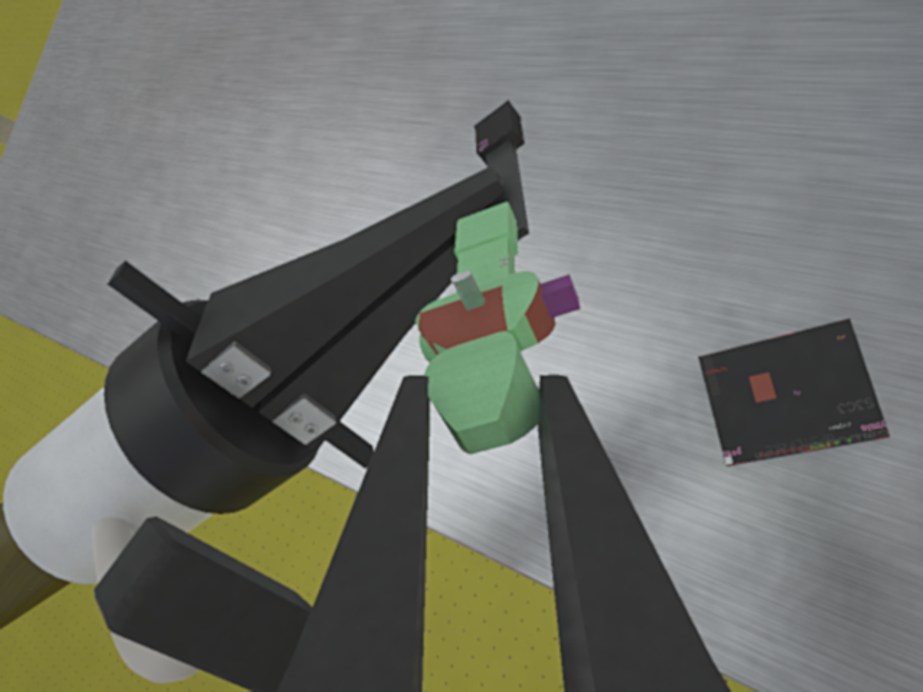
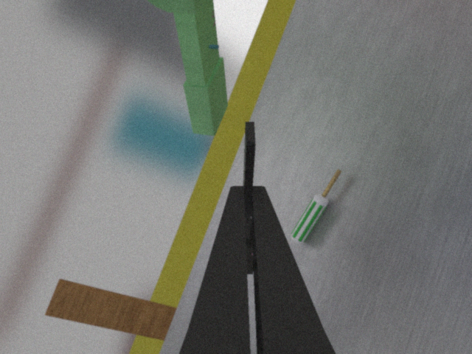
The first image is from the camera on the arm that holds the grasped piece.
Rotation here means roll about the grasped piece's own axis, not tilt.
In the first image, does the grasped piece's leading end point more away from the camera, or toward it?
Away

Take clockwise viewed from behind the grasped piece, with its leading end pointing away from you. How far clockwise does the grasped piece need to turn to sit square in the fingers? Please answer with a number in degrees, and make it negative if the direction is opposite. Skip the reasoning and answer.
23

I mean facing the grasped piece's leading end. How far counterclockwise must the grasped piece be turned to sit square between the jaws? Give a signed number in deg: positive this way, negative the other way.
23
